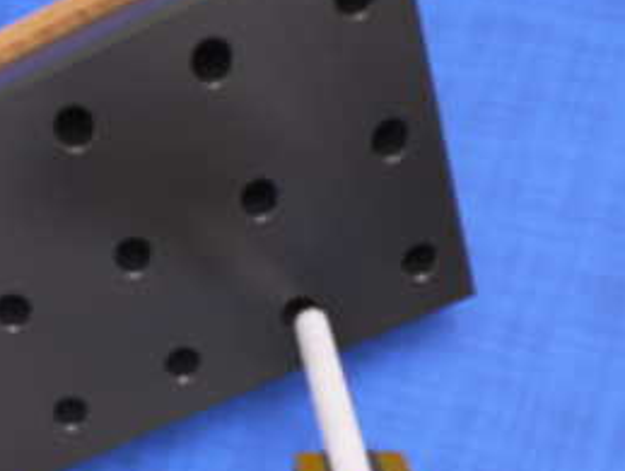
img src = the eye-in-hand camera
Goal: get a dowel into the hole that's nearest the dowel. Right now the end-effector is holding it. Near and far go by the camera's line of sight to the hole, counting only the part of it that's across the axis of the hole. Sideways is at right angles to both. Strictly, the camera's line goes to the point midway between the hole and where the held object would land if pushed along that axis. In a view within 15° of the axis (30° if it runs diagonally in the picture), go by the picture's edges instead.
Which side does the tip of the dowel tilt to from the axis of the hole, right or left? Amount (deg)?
right, 9 degrees
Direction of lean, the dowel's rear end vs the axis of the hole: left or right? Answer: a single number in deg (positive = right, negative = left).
-9
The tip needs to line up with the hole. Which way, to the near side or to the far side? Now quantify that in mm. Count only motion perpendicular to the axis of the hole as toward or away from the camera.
near side, 3.1 mm
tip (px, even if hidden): [310, 323]
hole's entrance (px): [299, 314]
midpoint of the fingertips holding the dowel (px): [344, 461]
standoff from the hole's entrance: 0.6 mm
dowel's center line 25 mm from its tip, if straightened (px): [343, 378]
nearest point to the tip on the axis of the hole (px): [300, 315]
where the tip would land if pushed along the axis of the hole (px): [309, 321]
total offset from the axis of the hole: 3.3 mm
